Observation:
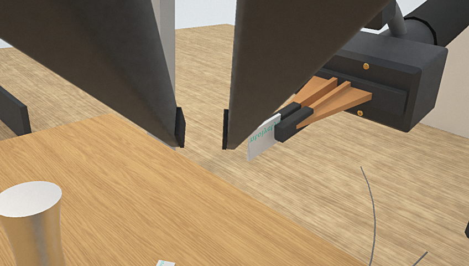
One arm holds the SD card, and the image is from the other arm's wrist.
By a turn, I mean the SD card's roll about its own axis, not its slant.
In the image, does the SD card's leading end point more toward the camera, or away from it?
Toward
